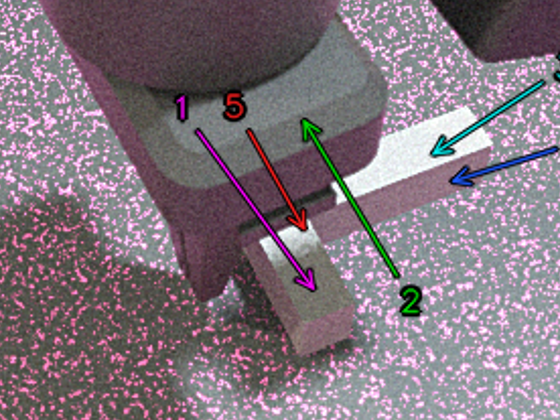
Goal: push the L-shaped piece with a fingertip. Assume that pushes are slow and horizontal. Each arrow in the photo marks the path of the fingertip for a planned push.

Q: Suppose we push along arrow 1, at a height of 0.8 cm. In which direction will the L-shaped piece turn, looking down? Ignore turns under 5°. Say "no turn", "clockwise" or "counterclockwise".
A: counterclockwise
